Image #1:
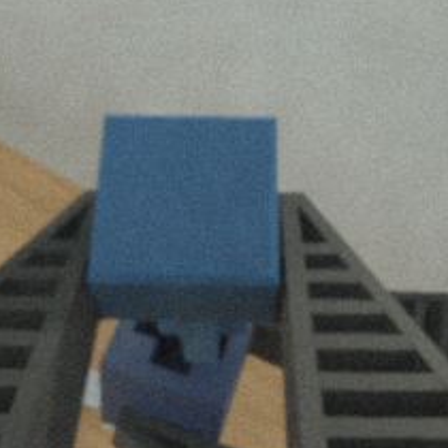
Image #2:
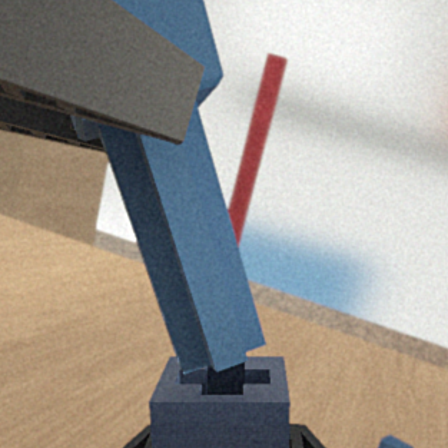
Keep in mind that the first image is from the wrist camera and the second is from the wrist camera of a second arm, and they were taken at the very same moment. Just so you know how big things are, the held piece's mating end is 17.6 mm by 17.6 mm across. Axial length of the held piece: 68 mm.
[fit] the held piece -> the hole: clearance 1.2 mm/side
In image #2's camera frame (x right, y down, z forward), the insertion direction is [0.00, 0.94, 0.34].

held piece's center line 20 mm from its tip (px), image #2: (192,261)
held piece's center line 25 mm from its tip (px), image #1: (199,284)

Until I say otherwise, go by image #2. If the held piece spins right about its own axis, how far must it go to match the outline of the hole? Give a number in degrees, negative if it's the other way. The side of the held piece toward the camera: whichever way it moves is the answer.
-17
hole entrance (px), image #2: (223,376)
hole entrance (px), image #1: (183,327)
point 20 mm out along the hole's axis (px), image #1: (189,277)
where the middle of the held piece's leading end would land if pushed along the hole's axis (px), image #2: (223,383)
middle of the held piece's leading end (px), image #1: (203,318)
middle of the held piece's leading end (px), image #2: (222,356)

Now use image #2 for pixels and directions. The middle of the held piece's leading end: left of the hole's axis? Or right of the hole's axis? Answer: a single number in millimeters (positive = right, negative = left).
-0.1

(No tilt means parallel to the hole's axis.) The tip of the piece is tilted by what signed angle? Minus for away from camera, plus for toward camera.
+2°

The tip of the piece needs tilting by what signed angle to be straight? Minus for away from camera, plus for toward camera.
-2°
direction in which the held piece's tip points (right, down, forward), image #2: [0.27, 0.91, 0.31]

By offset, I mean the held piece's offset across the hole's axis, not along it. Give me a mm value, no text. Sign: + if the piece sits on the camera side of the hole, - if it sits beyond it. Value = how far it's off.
4.0

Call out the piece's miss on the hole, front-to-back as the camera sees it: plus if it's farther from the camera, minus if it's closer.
-4.0 mm
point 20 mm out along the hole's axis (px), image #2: (221,284)

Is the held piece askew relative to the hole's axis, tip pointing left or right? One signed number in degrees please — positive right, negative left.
16
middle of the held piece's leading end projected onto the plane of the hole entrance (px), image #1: (201,332)

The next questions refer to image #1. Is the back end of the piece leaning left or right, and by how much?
Left, 4°

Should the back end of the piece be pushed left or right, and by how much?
Right, 4°

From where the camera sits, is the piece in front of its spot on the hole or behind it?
in front

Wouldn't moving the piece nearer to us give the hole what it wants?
No
